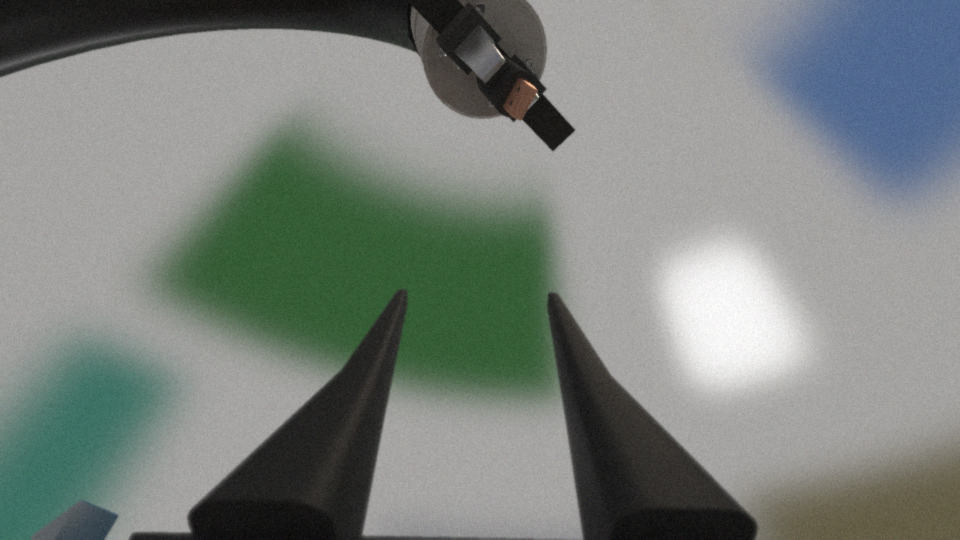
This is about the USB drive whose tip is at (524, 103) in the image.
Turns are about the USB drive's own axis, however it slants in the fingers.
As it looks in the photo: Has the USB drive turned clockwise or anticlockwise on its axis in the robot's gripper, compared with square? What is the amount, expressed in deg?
16° anticlockwise
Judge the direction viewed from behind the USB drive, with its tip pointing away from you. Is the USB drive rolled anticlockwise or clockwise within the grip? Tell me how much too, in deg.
16° clockwise
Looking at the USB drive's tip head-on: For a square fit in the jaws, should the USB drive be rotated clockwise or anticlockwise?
Clockwise
